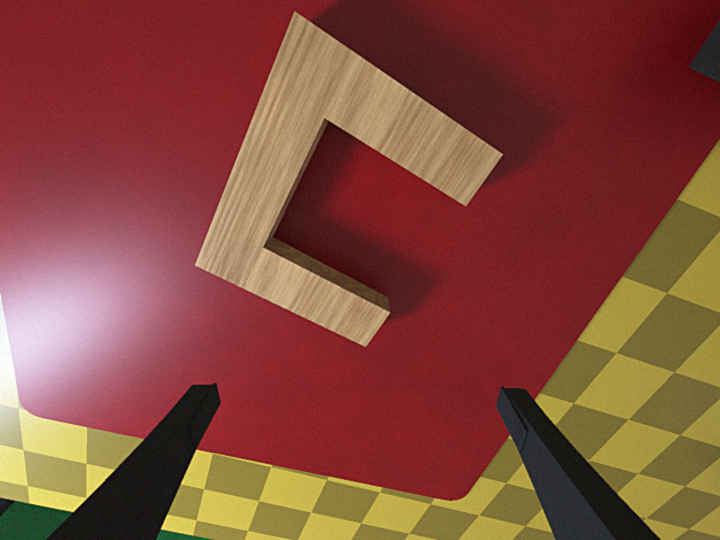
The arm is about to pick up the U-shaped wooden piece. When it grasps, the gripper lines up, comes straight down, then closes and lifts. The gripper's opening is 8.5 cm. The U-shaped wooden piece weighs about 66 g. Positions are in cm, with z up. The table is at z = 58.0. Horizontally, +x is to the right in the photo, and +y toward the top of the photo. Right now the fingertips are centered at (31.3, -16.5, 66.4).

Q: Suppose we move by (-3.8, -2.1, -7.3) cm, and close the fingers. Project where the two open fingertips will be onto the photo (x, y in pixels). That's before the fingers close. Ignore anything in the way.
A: (213, 320) and (367, 322)

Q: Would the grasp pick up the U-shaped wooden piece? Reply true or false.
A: false
